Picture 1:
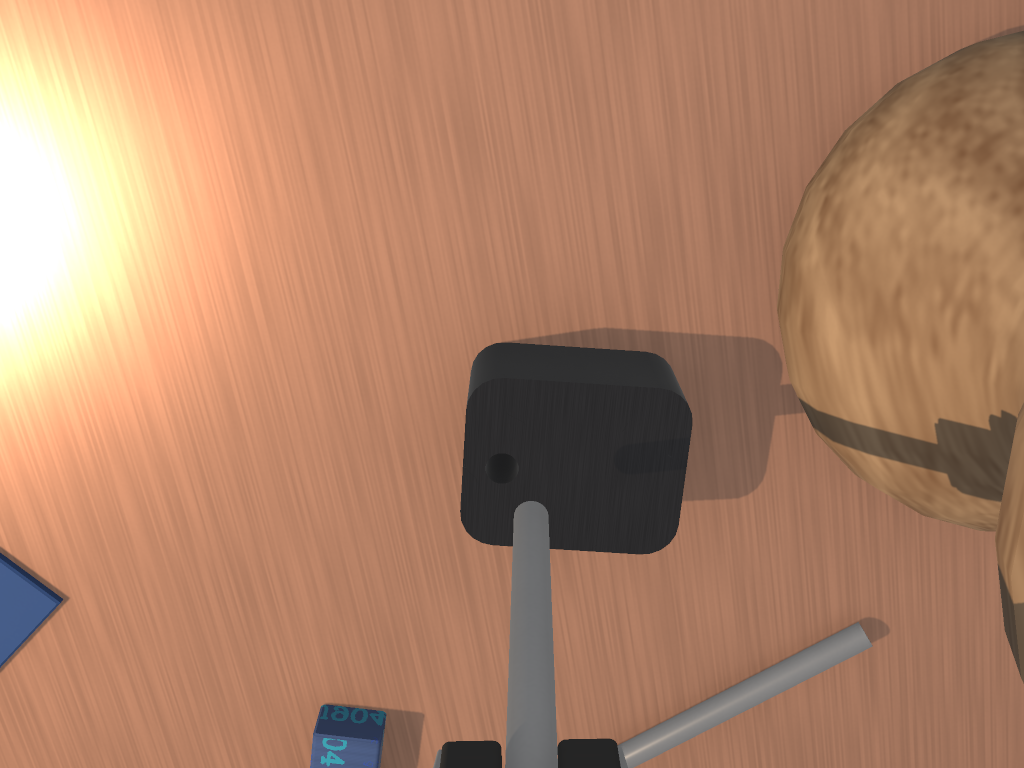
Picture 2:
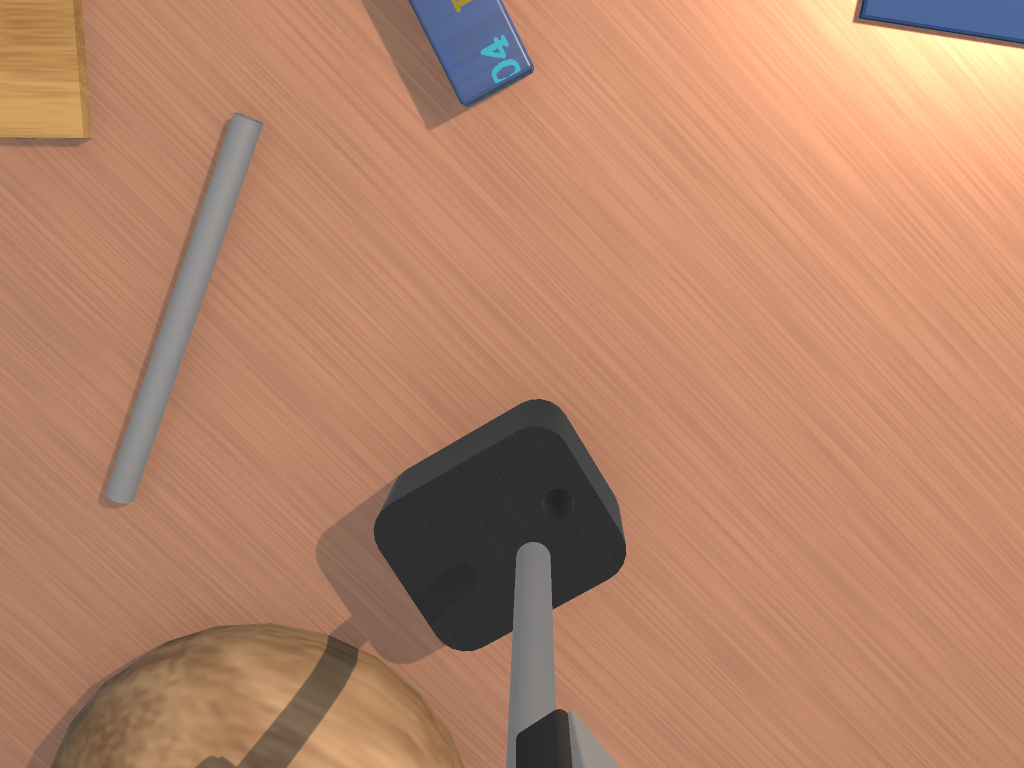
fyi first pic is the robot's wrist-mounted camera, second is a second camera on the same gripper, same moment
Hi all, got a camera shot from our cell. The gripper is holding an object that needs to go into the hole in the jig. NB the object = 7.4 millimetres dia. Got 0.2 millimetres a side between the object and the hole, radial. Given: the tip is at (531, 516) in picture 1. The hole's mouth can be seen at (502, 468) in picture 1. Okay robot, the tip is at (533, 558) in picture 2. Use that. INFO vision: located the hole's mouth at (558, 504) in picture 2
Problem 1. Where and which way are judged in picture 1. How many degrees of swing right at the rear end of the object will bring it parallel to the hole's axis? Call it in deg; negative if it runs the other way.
1
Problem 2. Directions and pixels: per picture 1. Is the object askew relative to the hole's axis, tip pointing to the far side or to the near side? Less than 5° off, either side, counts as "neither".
neither
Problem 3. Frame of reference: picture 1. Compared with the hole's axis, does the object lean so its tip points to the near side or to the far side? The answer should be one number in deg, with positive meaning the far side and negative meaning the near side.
1
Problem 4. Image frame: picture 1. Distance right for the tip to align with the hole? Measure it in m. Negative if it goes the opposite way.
-0.0065
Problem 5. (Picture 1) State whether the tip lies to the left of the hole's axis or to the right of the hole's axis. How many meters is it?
right, 0.0065 m
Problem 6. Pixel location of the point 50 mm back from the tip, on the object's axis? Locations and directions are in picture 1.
(531, 648)
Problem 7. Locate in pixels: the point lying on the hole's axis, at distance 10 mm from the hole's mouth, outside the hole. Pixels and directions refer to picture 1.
(501, 486)
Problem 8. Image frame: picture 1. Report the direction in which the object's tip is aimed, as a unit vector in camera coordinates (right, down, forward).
[0.02, -0.32, 0.95]
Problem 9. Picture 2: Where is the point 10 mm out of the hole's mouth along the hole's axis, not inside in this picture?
(558, 518)
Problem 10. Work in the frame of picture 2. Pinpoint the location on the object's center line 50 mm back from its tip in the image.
(532, 672)
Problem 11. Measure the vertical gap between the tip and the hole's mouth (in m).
0.0249 m
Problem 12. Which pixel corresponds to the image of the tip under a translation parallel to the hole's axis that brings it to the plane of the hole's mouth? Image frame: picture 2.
(535, 518)
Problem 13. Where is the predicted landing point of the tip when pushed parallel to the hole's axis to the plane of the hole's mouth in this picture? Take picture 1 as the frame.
(529, 469)
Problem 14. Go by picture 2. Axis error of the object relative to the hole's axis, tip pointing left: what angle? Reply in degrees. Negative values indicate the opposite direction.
1
